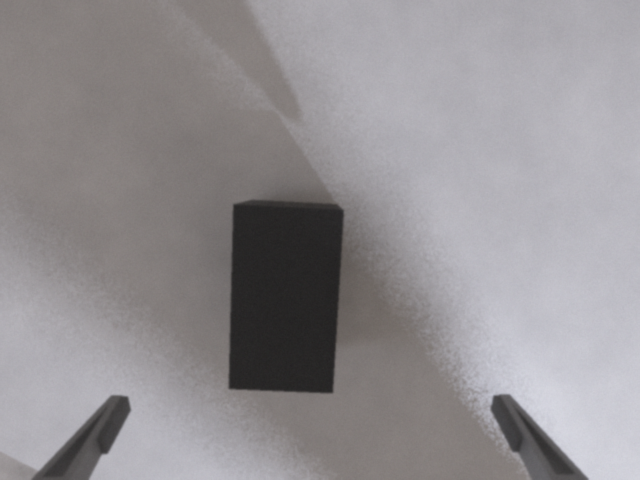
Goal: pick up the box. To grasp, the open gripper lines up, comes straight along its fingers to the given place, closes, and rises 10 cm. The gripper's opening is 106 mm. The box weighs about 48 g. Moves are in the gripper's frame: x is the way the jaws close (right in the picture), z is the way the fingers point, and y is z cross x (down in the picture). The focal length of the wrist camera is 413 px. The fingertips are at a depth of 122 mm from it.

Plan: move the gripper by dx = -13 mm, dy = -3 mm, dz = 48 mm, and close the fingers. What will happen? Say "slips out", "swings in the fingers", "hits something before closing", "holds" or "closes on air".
closes on air
